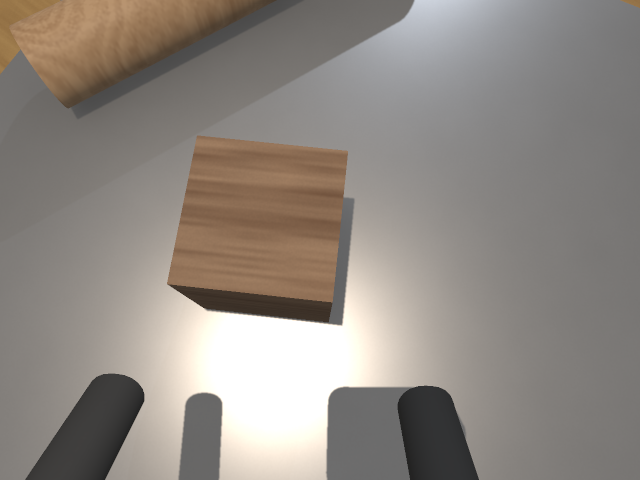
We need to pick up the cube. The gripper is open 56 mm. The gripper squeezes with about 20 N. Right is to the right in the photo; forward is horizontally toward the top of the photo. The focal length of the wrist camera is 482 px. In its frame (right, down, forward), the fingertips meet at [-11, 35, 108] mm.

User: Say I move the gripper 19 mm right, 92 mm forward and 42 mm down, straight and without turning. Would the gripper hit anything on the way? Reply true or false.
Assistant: true
